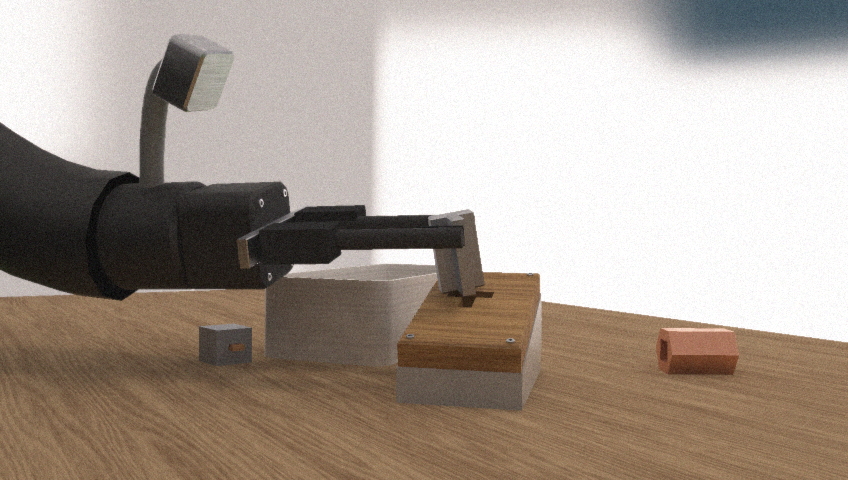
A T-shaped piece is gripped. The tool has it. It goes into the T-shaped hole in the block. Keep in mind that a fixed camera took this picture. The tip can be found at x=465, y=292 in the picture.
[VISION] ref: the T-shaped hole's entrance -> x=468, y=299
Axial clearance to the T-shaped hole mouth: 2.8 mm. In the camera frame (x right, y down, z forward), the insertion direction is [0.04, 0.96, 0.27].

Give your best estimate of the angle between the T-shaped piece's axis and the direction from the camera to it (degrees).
75

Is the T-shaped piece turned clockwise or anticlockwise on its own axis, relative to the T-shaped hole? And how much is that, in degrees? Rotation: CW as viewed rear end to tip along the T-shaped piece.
23 deg anticlockwise

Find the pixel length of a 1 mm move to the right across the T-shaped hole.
1.8

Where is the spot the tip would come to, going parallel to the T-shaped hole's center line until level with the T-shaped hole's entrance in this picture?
x=465, y=296

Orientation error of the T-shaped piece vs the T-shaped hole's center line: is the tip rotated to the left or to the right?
Right

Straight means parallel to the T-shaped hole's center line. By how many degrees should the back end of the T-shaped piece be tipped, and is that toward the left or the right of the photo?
7°, toward the right.

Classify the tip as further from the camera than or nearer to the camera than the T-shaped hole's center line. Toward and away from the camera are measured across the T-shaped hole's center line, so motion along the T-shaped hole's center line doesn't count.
Further

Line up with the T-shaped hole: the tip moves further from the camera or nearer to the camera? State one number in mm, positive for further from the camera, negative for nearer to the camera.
-4.1

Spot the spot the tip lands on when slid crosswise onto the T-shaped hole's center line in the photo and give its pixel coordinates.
x=468, y=294

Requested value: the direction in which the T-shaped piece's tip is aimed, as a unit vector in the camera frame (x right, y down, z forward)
[0.16, 0.97, 0.18]

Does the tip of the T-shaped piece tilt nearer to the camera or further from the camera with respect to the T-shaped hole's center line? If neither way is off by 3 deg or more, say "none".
Nearer

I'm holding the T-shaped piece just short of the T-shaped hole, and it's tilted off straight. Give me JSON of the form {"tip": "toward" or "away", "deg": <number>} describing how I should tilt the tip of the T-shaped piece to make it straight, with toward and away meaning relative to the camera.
{"tip": "away", "deg": 5}
